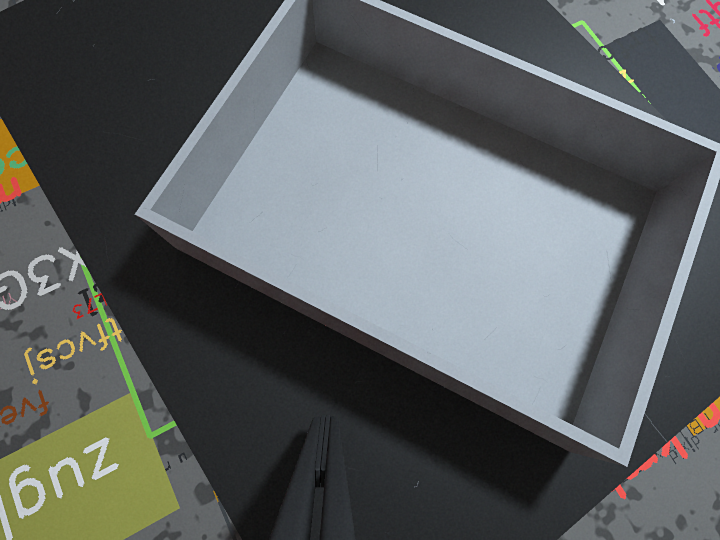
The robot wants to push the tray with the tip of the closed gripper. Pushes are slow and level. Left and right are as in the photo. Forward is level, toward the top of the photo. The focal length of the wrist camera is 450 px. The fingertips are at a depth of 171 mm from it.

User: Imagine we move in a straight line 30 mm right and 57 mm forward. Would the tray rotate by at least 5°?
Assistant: No

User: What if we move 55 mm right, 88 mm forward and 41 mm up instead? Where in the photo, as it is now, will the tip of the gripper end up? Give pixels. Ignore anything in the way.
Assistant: (483, 160)
